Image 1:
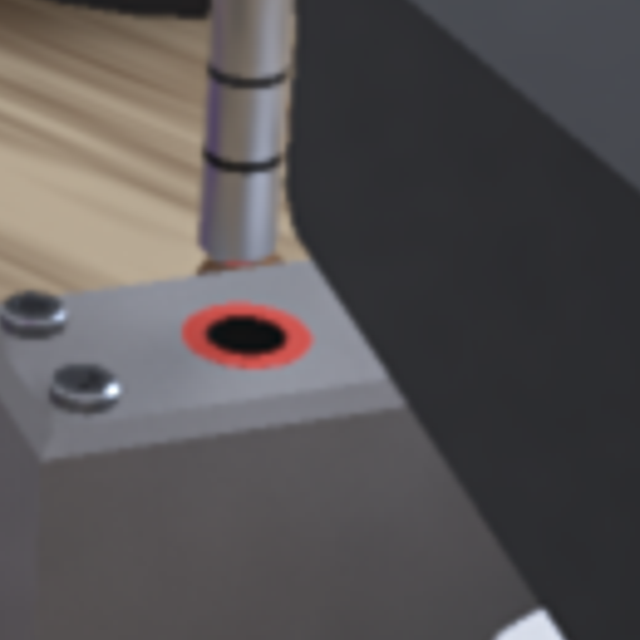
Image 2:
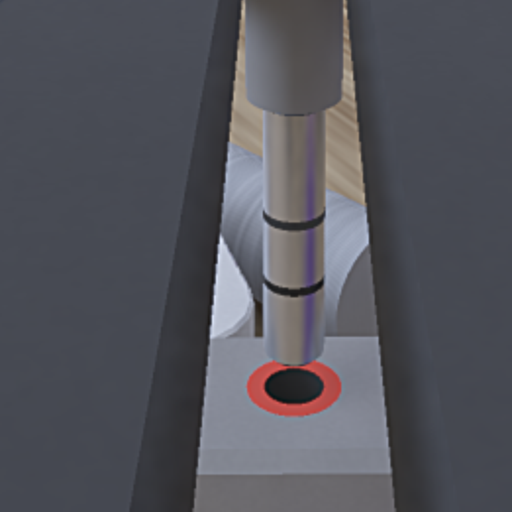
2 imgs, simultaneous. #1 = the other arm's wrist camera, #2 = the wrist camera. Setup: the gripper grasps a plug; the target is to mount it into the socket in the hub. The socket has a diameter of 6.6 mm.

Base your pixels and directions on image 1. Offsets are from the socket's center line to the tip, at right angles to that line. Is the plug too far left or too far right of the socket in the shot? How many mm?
Left, 1.3 mm
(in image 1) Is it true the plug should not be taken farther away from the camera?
Yes
